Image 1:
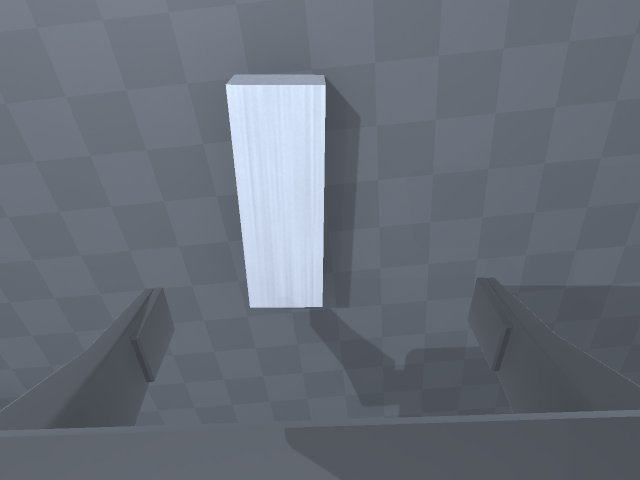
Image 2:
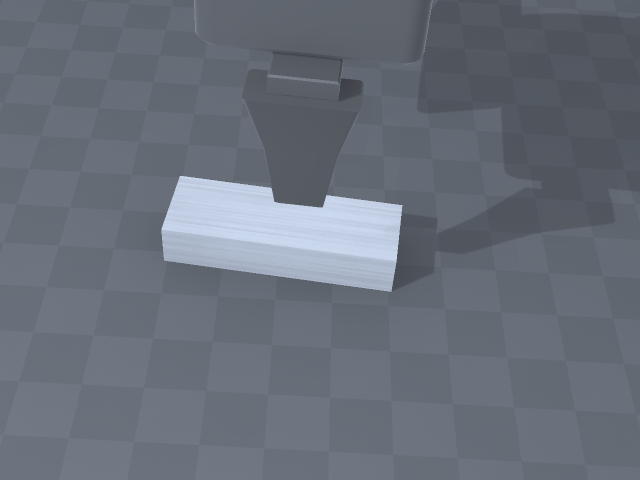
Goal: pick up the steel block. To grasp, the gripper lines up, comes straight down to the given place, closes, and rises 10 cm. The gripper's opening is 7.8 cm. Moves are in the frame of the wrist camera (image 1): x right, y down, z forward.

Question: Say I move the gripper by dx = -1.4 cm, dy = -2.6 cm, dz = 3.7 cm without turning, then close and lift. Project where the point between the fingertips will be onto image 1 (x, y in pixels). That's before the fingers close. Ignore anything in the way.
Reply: [281, 213]

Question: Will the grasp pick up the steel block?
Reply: Yes

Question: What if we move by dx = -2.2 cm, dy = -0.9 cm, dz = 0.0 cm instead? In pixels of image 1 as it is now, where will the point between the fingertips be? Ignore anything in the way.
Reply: [234, 268]

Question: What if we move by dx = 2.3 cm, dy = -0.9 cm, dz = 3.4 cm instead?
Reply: [387, 262]

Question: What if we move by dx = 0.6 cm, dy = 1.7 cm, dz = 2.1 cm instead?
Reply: [341, 346]
